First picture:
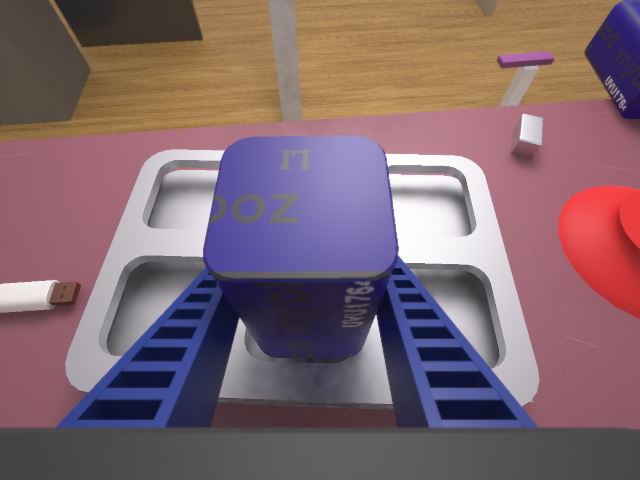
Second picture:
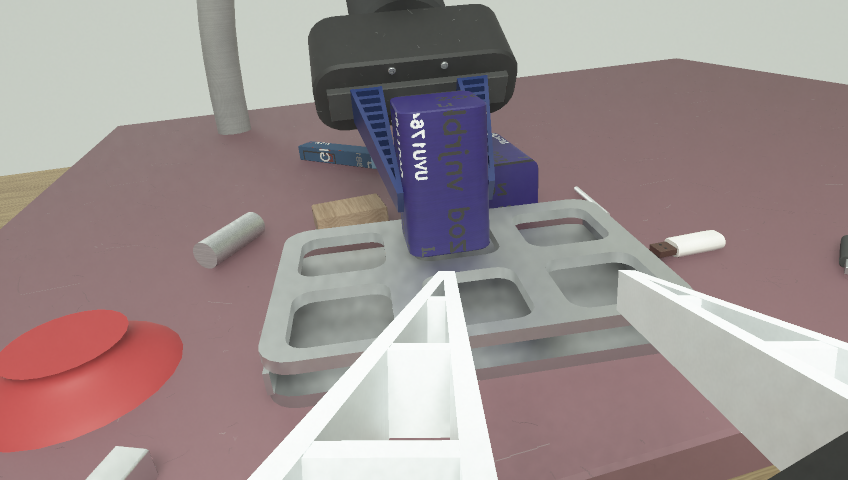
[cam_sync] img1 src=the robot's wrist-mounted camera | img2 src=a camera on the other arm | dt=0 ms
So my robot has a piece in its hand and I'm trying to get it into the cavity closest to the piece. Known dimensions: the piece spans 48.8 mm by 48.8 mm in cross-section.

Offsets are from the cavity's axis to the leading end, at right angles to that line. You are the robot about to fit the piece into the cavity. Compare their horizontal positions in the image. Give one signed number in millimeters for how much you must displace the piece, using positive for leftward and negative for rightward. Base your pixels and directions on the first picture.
+4.8 mm
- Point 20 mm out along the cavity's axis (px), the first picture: [299, 291]
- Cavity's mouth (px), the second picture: [452, 239]
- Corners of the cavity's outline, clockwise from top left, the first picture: [256, 258], [354, 261], [356, 364], [241, 360]
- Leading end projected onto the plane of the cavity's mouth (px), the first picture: [312, 307]
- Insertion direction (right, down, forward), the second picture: [0.07, 0.90, 0.42]
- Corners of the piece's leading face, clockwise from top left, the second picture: [402, 227], [472, 217], [491, 248], [412, 259]
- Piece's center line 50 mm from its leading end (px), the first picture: [307, 256]
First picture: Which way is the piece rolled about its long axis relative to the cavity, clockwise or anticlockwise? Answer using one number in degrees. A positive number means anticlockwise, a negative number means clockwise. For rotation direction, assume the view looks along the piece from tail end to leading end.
2.0
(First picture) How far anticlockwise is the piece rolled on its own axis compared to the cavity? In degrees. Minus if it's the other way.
2.0
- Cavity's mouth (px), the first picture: [302, 307]
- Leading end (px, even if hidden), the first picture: [312, 305]
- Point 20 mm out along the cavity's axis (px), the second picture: [450, 209]
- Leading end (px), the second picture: [444, 237]
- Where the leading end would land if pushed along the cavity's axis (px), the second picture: [444, 240]
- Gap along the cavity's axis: 0.0022 m
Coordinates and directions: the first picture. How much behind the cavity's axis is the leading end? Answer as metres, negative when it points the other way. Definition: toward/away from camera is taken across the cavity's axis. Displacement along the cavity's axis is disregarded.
-0.0007
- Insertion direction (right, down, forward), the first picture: [0.01, 0.51, 0.86]
